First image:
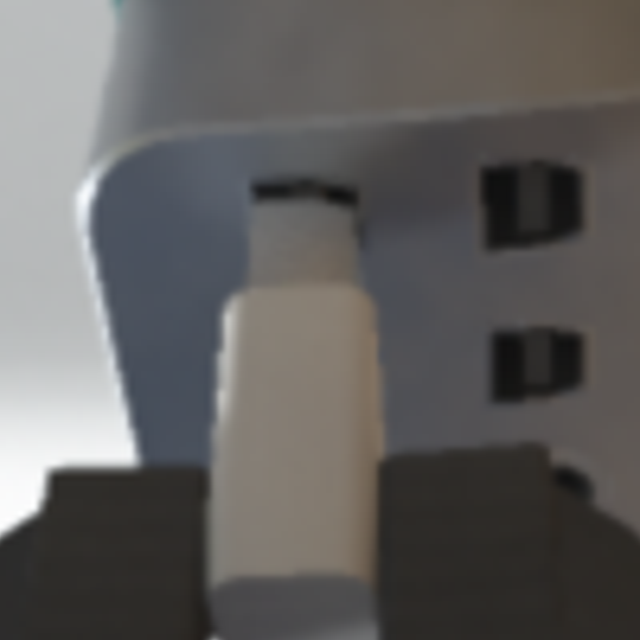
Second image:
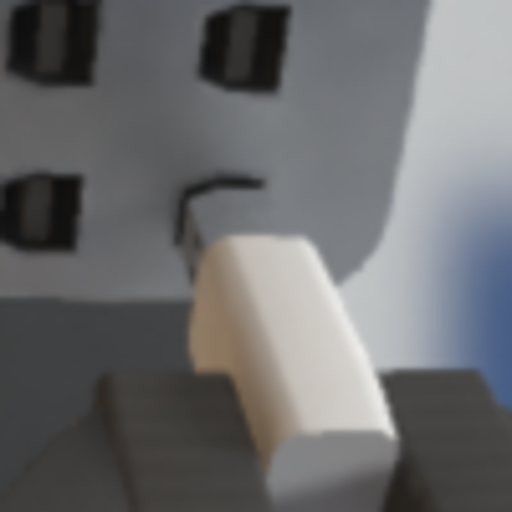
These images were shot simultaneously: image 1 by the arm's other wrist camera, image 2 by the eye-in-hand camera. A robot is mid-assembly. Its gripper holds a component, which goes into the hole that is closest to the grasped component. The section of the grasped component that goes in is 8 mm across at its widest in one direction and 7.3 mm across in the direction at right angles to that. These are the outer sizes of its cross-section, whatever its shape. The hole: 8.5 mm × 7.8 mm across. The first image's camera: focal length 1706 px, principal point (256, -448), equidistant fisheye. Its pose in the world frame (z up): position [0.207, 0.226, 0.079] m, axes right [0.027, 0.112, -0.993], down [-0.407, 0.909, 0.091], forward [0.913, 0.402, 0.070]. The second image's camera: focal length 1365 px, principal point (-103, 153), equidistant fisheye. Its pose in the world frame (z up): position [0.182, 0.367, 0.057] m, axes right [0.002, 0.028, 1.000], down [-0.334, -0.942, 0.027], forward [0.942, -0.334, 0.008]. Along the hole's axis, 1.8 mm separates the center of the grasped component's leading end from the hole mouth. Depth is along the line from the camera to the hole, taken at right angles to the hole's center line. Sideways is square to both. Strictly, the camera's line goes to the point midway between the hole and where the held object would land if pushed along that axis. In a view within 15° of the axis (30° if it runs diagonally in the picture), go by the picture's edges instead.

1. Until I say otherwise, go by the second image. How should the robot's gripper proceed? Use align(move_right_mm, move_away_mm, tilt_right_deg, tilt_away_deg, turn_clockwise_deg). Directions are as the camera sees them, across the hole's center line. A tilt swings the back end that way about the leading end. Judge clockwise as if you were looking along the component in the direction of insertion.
align(-0.1, 0.1, 0, 0, 0)
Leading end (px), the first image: (307, 239)
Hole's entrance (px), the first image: (308, 223)
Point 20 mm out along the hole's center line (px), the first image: (303, 409)
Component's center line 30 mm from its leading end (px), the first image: (299, 541)
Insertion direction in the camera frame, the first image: [0.04, -0.29, 0.96]
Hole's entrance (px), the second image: (218, 217)
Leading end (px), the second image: (222, 225)
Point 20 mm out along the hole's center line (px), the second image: (266, 339)
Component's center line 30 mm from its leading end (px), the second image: (300, 430)
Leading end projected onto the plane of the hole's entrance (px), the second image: (218, 216)
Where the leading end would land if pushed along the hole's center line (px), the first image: (308, 224)

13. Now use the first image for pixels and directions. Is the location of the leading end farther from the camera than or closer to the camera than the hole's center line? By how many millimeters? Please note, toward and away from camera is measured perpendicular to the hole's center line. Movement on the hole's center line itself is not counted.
Farther, 0.1 mm
